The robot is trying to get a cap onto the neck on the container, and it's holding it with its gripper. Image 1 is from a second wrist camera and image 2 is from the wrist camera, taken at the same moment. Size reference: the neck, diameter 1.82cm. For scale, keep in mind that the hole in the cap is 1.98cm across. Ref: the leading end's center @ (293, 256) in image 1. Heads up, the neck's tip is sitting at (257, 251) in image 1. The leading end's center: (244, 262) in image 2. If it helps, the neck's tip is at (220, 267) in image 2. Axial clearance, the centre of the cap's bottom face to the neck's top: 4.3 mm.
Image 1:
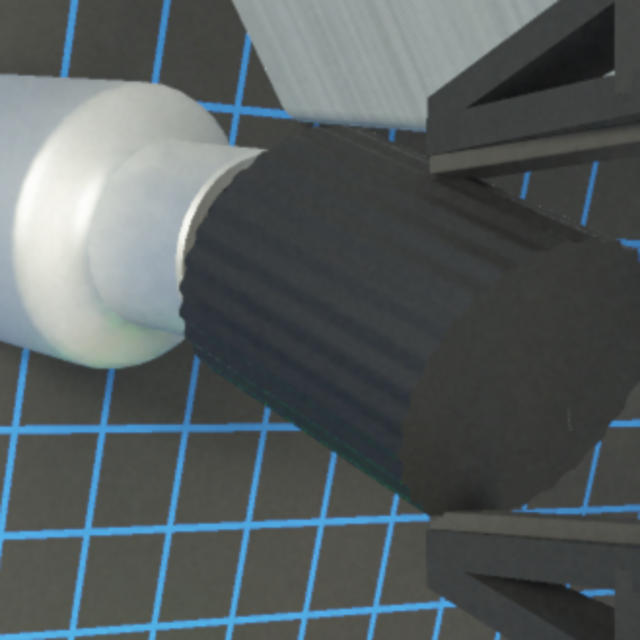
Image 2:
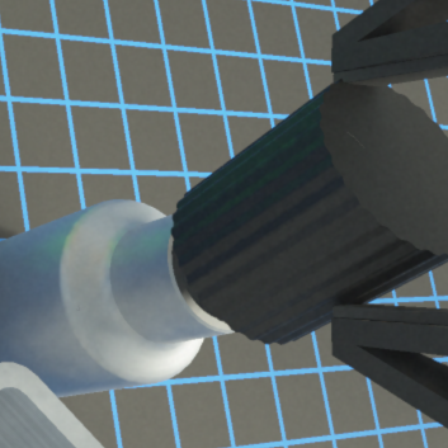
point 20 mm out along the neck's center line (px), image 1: (444, 284)
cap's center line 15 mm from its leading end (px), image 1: (422, 326)
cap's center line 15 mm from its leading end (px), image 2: (330, 208)

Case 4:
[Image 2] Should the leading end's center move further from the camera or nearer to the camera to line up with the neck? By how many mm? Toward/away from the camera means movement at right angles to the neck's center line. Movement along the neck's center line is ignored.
0.0 mm
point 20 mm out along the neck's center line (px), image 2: (343, 234)

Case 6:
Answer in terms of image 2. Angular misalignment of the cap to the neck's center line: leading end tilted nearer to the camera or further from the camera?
nearer

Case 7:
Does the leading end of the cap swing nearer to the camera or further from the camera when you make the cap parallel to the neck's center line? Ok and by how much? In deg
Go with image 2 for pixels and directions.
further, 3°
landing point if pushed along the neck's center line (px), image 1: (257, 249)
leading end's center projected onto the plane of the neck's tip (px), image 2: (220, 268)

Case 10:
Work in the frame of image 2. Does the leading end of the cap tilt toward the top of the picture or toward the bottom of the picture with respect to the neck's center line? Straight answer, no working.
down
